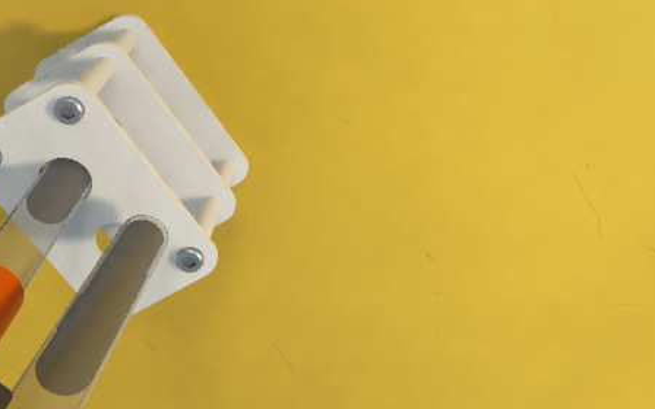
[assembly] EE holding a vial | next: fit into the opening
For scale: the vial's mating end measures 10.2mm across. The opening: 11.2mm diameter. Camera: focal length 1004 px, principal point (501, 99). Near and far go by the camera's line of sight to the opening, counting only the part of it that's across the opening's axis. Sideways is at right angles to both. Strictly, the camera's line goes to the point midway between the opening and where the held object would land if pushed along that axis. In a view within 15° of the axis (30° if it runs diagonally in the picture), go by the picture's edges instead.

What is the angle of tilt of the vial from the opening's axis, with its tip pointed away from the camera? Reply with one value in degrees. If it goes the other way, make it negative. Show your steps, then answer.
Tip at (144, 235)
50 mm back along its center line: (75, 352)
If it were straight, that would be at (68, 391)
The difference has a component of 36.7 px toward the camera
At about 5.05 px/mm, that's 36.7 / 5.05 = 7.3 mm
Its rear end leans asin(7.3 / 50) = 8° that way, so its tip points away from the camera
Final answer: 8

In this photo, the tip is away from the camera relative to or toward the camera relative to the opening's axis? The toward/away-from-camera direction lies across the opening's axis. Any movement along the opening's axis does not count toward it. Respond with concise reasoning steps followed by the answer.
Tip at (144, 235), opening at (119, 244)
Gap along the axis ≈ 10.2 mm
Pushed straight in, it lands at (156, 212)
Its miss has a component of 44.6 px toward the camera
Scale that way ≈ 3.95 px/mm
Offset = 44.6 / 3.95 = 11.3 mm
Final answer: toward

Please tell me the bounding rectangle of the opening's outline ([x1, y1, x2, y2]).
[92, 222, 145, 266]

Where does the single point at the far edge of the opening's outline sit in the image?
(109, 264)

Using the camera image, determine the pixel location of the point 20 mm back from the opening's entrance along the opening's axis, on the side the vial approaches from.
(92, 295)

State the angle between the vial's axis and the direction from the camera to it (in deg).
25

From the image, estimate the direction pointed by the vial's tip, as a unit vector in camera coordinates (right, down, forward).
[-0.12, -0.25, 0.96]
